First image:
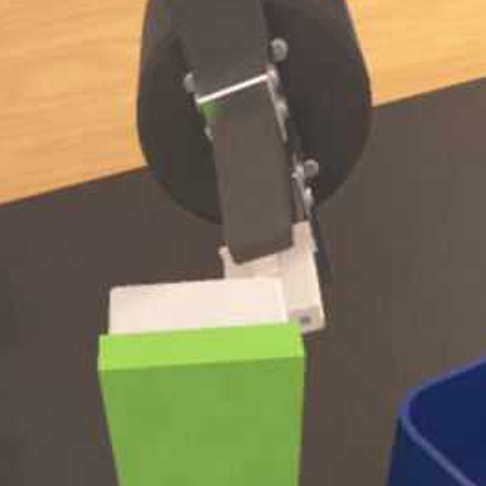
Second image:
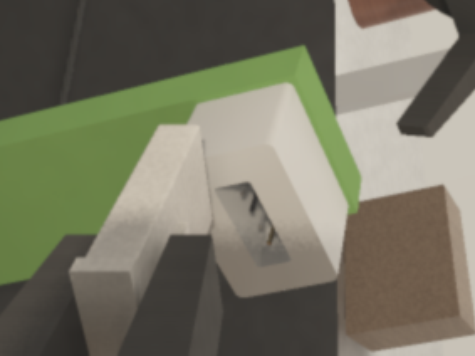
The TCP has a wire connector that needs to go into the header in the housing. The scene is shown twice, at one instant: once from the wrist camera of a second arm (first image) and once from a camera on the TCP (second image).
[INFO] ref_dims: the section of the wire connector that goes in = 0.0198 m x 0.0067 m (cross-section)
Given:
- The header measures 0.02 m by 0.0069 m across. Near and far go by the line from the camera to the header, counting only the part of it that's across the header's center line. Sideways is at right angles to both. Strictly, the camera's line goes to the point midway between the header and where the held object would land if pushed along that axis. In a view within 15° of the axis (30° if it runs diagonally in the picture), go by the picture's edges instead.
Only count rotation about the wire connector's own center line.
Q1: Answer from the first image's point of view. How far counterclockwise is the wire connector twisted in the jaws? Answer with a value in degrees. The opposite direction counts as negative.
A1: 0

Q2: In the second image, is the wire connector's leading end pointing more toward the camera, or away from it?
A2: away

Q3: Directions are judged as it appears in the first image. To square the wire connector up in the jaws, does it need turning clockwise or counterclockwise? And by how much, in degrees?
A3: 0 deg
